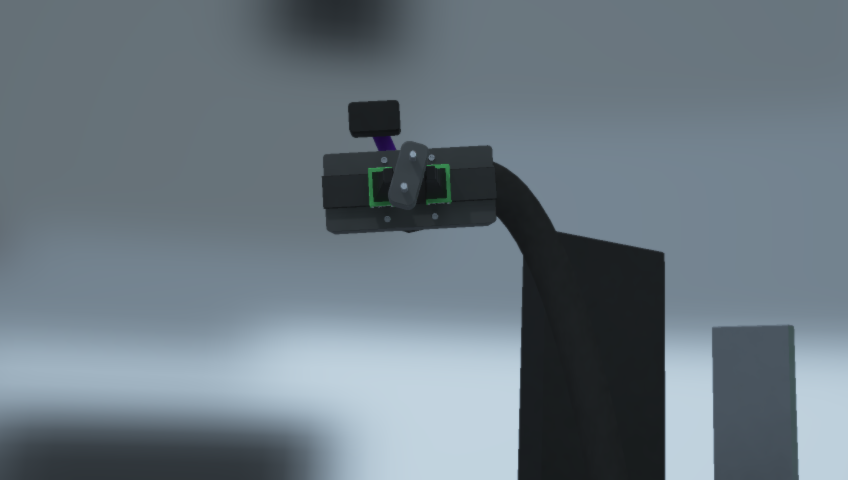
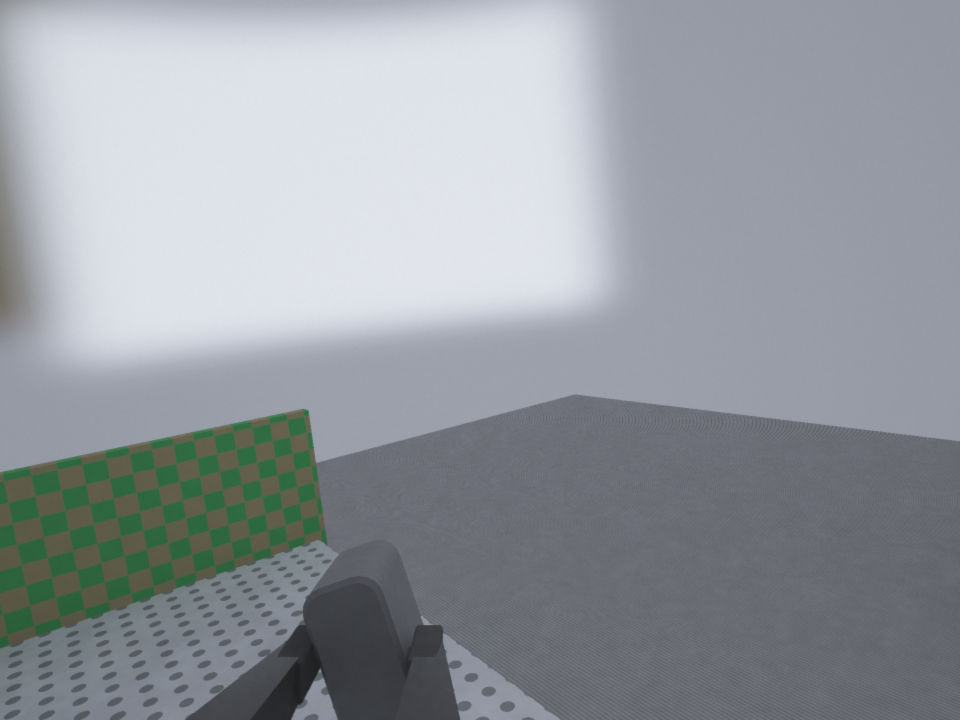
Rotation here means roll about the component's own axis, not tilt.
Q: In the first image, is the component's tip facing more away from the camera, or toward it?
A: Toward

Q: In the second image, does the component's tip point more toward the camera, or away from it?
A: Away

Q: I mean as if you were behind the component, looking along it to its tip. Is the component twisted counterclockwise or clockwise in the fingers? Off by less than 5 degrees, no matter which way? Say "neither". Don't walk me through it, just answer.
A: Counterclockwise

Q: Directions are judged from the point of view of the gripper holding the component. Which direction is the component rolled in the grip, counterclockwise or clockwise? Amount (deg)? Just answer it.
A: Counterclockwise, 19 degrees
